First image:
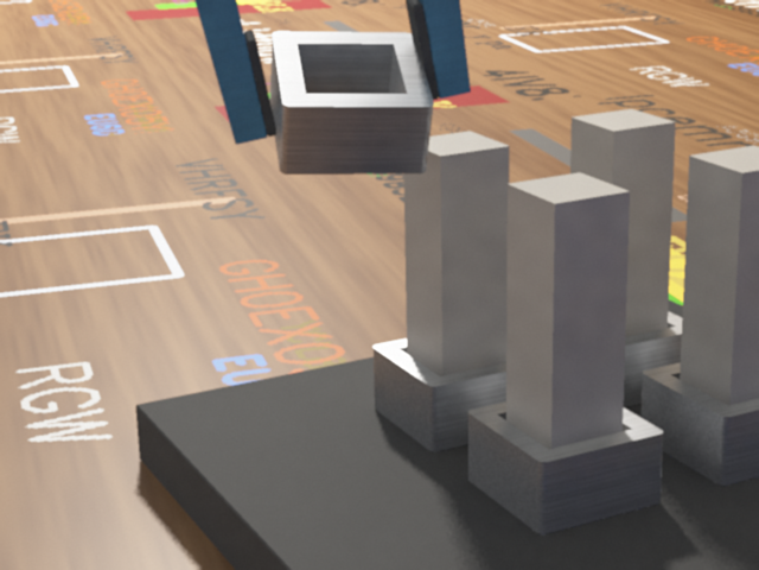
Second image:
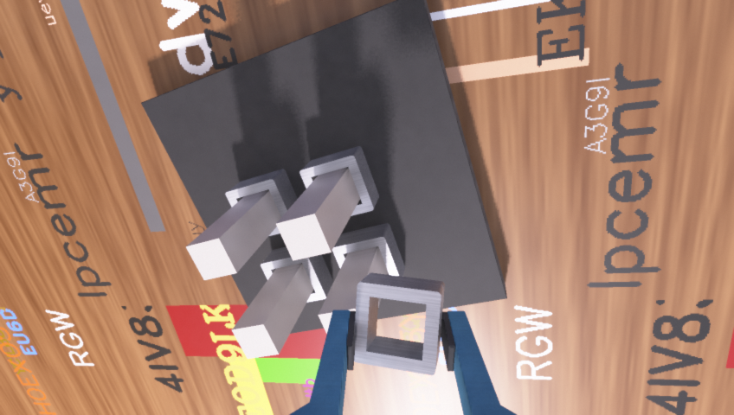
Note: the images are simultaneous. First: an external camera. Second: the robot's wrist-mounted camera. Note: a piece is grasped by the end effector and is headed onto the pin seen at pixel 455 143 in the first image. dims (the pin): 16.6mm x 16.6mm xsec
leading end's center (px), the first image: [345, 135]
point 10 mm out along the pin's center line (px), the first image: [455, 96]
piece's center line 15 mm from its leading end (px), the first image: [350, 69]
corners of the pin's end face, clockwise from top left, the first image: [403, 140], [470, 131], [509, 146], [440, 155]
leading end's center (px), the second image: [403, 314]
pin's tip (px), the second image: [343, 328]
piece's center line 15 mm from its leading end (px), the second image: [395, 327]
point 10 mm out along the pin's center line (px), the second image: [337, 344]
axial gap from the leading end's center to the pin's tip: 6.6 mm
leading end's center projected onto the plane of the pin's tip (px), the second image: [405, 303]
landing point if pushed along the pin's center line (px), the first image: [346, 167]
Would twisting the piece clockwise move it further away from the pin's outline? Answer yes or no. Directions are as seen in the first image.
Yes
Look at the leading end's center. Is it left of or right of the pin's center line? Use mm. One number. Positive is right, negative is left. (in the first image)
-22.7
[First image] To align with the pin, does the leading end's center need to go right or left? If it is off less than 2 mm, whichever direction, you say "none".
right
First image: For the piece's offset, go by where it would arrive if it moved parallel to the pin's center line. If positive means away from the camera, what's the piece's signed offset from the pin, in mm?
-19.2 mm
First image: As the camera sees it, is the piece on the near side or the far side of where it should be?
the near side
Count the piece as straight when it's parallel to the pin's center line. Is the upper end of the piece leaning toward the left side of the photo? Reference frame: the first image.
No
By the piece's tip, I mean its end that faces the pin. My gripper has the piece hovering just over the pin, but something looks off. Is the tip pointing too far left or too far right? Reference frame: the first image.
Too far left.
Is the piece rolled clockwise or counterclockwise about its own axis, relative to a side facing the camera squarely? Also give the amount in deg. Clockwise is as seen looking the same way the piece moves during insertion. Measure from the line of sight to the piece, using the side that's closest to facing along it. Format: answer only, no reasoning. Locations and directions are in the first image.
counterclockwise, 8.8°
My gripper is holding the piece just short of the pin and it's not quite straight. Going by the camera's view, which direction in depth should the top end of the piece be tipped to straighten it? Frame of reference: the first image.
Away from the camera
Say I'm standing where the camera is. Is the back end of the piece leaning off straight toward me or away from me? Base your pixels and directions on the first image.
Toward
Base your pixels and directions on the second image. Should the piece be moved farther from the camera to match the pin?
Yes
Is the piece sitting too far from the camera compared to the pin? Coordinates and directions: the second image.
No
